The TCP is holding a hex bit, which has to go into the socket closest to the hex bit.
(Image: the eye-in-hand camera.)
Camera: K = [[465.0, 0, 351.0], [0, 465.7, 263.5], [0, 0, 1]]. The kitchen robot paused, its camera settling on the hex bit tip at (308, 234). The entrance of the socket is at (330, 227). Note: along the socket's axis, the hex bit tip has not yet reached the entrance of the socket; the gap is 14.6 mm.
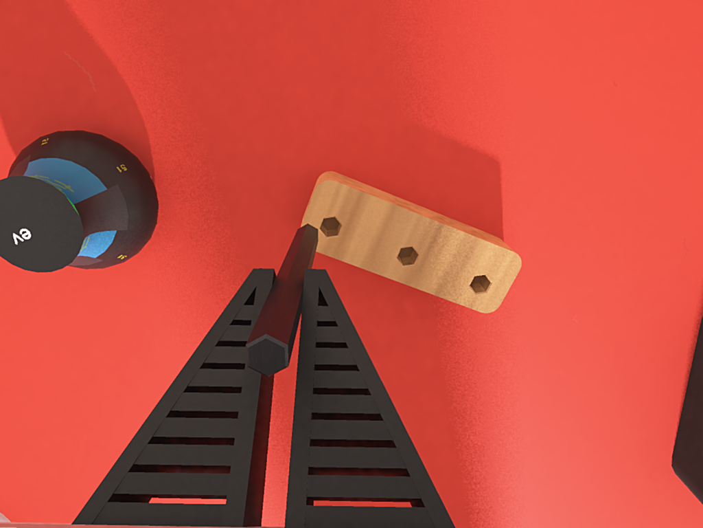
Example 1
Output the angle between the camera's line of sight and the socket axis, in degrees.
16
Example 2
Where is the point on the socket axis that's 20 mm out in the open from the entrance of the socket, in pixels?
(330, 246)
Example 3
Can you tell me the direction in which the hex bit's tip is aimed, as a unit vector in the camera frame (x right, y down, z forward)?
[-0.01, -0.30, 0.96]
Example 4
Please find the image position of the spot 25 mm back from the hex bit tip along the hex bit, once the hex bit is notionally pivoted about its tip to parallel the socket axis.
(302, 263)
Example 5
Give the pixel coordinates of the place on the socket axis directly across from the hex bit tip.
(330, 240)
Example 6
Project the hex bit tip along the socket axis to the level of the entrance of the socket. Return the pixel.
(310, 221)
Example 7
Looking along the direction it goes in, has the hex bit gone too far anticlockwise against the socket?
Yes
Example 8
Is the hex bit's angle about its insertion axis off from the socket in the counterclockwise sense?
Yes.
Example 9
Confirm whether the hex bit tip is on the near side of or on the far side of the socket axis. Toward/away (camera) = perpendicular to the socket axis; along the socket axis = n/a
near side
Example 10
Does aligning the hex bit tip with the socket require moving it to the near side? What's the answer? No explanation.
no
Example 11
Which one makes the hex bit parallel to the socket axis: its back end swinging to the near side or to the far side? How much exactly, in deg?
3 deg to the far side
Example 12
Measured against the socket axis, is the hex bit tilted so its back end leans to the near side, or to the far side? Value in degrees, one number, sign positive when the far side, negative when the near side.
-3
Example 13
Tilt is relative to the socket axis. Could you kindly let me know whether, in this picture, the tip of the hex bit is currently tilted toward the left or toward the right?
The tip is tilted toward the right.
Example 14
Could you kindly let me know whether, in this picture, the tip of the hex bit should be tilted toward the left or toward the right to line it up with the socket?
The tip should be tilted toward the left.
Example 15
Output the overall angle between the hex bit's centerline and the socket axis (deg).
3
